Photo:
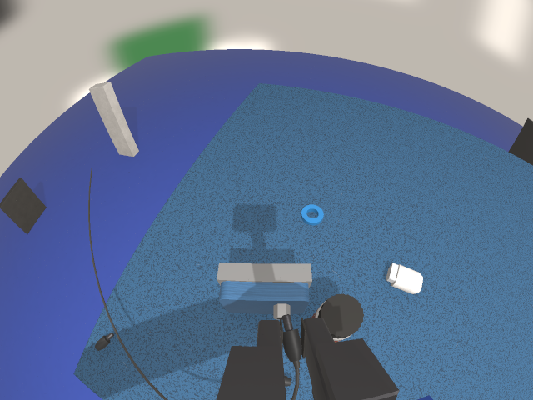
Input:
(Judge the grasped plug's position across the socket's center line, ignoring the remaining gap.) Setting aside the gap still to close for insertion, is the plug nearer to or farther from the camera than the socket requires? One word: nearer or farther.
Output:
nearer
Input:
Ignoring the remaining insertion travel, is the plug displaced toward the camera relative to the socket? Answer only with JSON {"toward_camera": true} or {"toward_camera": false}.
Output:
{"toward_camera": true}
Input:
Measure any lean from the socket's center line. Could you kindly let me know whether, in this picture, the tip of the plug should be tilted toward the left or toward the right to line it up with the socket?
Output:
The tip should be tilted toward the right.
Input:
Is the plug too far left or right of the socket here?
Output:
right
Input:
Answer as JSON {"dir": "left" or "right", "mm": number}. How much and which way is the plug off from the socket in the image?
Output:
{"dir": "right", "mm": 2.8}
